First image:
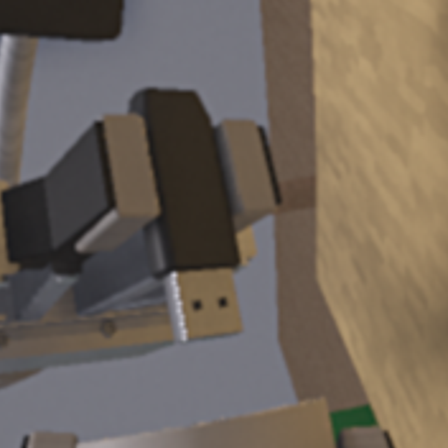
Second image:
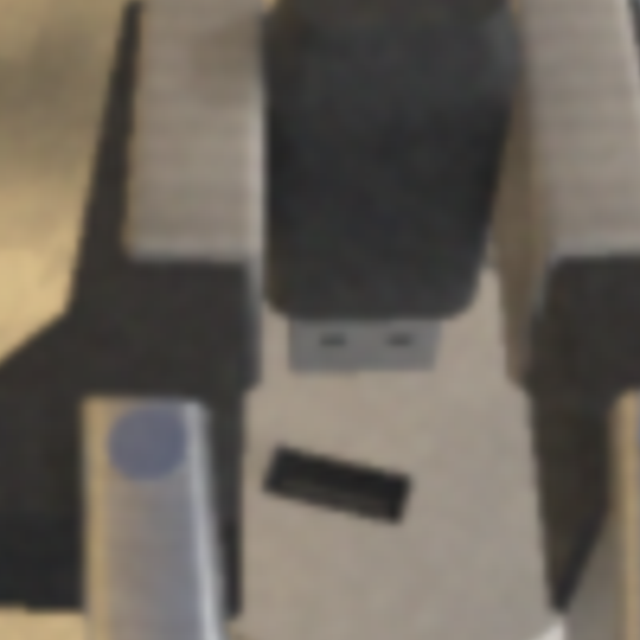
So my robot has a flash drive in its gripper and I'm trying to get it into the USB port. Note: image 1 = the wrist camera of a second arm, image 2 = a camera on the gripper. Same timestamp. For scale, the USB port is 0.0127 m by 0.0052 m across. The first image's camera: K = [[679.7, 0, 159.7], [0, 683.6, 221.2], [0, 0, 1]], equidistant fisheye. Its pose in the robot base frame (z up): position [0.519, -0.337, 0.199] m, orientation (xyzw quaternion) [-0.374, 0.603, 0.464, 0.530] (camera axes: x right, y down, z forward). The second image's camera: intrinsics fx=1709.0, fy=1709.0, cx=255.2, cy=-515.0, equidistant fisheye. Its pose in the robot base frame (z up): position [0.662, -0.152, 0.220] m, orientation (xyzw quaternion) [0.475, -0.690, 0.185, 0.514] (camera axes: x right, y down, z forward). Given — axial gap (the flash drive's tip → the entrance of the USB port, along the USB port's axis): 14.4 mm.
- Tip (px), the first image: [210, 338]
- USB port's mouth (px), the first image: [216, 420]
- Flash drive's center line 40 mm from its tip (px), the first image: [170, 130]
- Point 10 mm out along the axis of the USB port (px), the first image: [206, 367]
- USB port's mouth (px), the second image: [337, 484]
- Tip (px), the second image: [361, 351]
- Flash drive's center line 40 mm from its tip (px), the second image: [391, 52]
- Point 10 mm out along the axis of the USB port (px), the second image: [341, 438]
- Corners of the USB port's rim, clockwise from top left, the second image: [275, 443], [415, 475], [401, 526], [258, 492]
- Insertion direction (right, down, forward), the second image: [0.01, 0.84, 0.54]
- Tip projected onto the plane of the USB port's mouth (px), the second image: [354, 424]
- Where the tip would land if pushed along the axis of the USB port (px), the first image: [225, 418]
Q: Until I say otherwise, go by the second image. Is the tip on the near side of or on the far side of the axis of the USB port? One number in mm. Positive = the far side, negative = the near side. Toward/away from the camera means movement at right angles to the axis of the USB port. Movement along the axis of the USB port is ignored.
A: 6.3
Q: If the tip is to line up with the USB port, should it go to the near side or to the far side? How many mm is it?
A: Near side, 6.3 mm
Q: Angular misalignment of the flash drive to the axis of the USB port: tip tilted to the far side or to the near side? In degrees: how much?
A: Near side, 1.4°
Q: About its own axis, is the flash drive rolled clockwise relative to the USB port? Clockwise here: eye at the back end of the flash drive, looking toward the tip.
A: No
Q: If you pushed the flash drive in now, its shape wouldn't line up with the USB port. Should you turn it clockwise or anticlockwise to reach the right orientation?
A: Turn it clockwise.
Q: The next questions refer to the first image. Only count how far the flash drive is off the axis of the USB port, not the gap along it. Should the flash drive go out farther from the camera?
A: Yes
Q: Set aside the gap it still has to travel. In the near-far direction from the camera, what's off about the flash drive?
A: It's too near the camera.
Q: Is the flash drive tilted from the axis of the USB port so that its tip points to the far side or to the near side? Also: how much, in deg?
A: Far side, 1.4°
